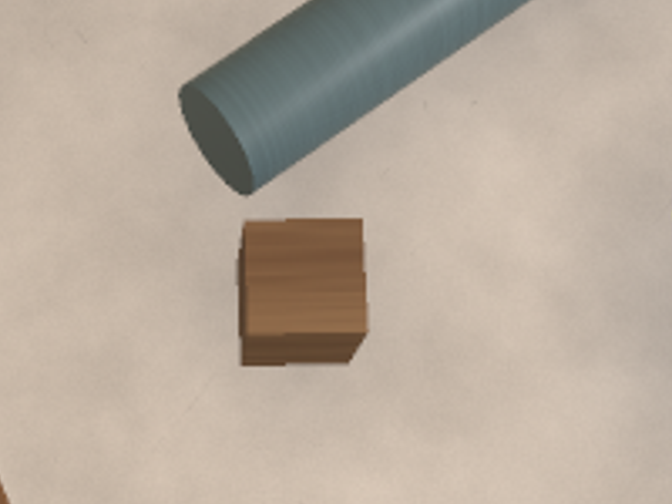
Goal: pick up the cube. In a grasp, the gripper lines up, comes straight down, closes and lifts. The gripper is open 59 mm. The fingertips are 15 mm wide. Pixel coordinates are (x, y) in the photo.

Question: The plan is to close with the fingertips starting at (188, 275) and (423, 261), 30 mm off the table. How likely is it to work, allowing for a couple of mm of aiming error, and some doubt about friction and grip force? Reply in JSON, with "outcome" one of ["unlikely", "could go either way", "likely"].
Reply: {"outcome": "could go either way"}
